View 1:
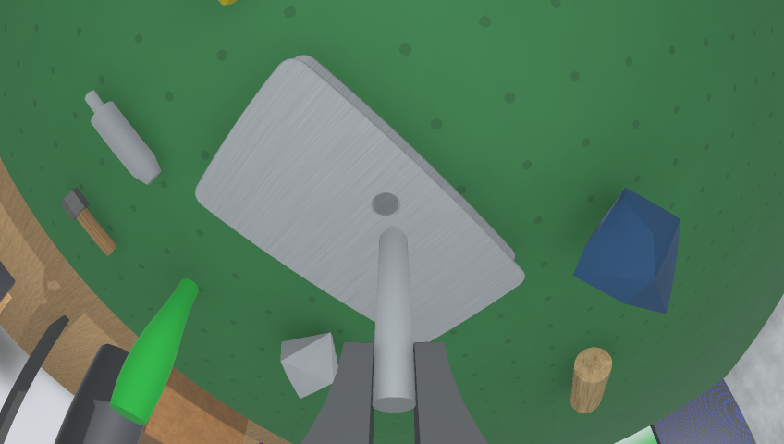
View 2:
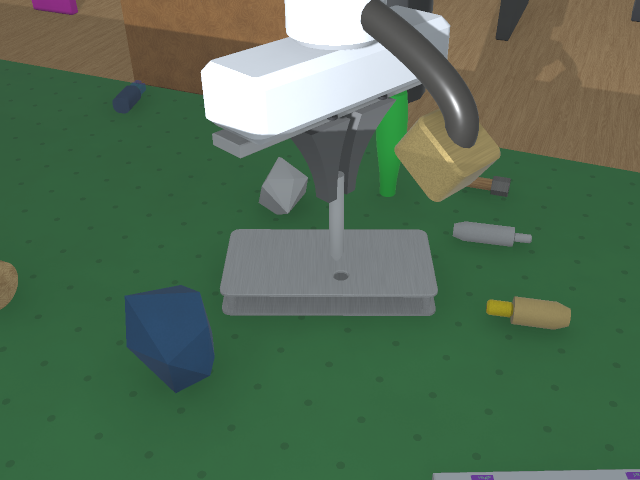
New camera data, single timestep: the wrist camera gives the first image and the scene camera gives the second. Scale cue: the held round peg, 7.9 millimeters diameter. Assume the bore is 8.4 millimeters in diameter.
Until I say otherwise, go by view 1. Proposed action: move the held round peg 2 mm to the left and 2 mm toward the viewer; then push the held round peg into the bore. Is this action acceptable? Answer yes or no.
No. Tilt the held round peg's back end 2° toward the viewer, pivoting on its tip. Then make that move, and push it straight in.
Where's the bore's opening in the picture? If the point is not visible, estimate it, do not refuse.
(385, 205)
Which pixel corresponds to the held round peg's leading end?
(393, 229)
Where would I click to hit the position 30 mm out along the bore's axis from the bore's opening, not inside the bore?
(387, 267)
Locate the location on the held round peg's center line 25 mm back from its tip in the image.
(393, 294)
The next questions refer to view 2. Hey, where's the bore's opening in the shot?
(340, 275)
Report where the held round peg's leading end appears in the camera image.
(336, 259)
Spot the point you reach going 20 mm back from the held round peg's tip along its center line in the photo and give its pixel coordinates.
(336, 228)
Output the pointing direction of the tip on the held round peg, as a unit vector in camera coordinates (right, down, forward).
[0.01, 0.83, 0.55]
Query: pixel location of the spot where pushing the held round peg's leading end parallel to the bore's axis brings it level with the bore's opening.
(336, 275)
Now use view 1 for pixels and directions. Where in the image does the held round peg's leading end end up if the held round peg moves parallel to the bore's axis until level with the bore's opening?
(392, 209)
